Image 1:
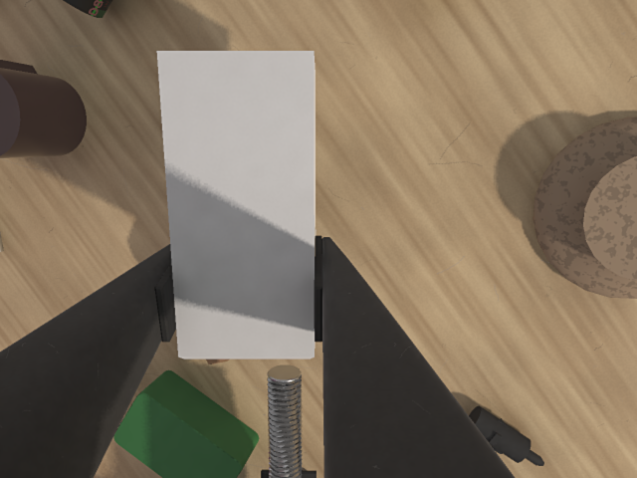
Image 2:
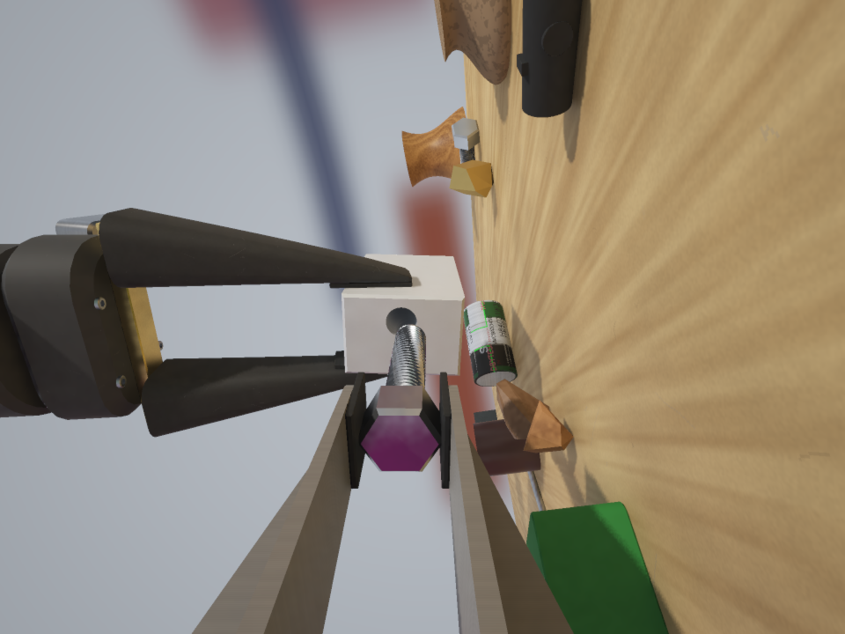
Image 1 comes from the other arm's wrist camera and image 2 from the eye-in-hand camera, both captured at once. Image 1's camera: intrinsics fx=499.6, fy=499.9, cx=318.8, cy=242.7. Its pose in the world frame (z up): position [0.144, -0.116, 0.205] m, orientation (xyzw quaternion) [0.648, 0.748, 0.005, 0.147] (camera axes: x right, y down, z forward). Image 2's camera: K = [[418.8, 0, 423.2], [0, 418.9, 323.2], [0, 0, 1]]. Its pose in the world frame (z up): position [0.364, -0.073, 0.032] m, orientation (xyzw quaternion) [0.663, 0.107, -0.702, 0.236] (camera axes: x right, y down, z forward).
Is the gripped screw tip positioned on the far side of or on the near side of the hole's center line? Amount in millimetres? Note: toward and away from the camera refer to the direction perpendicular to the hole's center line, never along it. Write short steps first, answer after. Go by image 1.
Image 1: tip at (284, 372), hole at (279, 325)
Image 2: tip at (410, 338), hole at (401, 322)
Let g be the gap along the axis, d the offset away from image 1's camera, and s the offset to the right in image 1
s ≈ 1.4 mm
In image 1 it looks 15.8 mm out along the axis: 0.92 g - 0.38 d = 15.8
In image 2 it looks 4.3 mm across the axis (right is positive): 1.0 d - 0.05 s = 4.3
Solving: g = 19.0 mm, d = 4.4 mm
Final answer: far side, 4.4 mm
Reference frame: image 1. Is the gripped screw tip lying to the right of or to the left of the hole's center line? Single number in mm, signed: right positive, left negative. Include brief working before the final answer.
Tip at (284, 372), hole at (279, 325)
Gap along the axis ≈ 18.9 mm
Pushed straight in, it lands at (283, 319)
Its miss has a component of 4.2 px right
Scale that way ≈ 3.07 px/mm
Offset = 4.2 / 3.07 = 1.4 mm
Final answer: +1.4
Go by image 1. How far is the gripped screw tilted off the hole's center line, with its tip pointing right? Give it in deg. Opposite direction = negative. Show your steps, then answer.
Tip at (284, 372)
30 mm back along its center line: (285, 450)
If it were straight, that would be at (285, 449)
The difference has a component of 0.5 px left
At about 2.84 px/mm, that's 0.5 / 2.84 = 0.2 mm
Its tail end leans asin(0.2 / 30) = 0° that way
Final answer: 0
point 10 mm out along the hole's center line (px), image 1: (279, 353)
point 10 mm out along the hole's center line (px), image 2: (400, 331)
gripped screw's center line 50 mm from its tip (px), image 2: (402, 412)
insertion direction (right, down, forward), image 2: [0.00, -0.37, 0.93]
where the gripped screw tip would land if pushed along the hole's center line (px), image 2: (412, 320)
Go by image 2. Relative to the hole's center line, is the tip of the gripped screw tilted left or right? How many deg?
0°
